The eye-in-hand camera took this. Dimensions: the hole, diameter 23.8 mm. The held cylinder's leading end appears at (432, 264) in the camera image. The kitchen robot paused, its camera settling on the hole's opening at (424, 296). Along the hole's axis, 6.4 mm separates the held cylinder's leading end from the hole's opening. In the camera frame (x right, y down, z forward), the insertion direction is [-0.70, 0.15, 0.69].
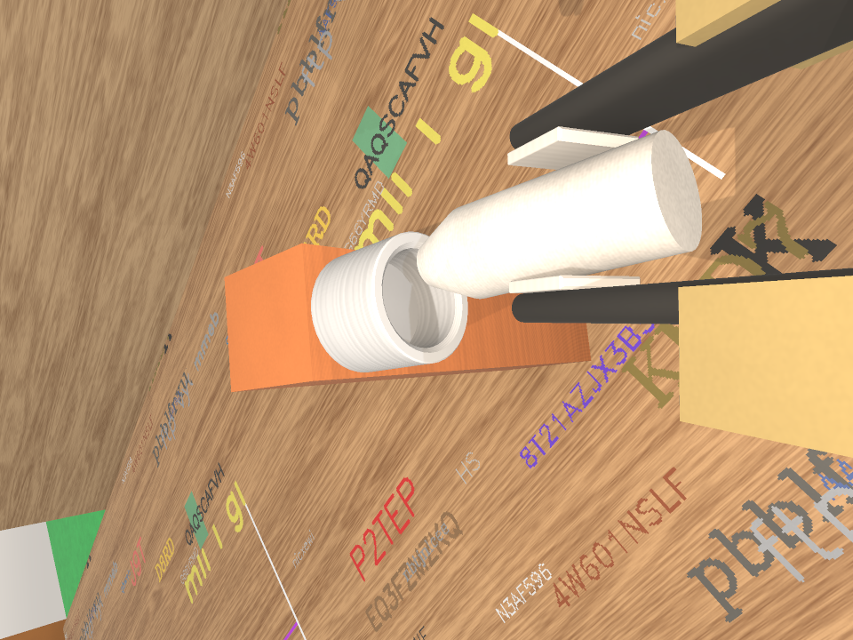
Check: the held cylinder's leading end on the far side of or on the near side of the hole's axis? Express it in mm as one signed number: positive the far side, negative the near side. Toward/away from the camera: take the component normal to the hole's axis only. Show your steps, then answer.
Tip at (432, 264), hole at (424, 296)
Gap along the axis ≈ 6.4 mm
Pushed straight in, it lands at (413, 270)
Its miss has a component of 4.3 px to the near side
Scale that way ≈ 2.98 px/mm
Offset = 4.3 / 2.98 = 1.4 mm
So: -1.4
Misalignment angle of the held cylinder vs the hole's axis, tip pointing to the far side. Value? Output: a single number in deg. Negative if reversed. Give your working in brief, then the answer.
Tip at (432, 264)
50 mm back along its center line: (653, 198)
If it were straight, that would be at (651, 198)
The difference has a component of 1.5 px to the far side
At about 2.36 px/mm, that's 1.5 / 2.36 = 0.6 mm
Its back end leans asin(0.6 / 50) = 1° that way, so its tip points to the near side
So: -1
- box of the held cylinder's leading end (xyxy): [416, 242, 448, 287]
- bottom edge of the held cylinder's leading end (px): (439, 287)
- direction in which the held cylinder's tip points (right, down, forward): [-0.71, 0.15, 0.69]
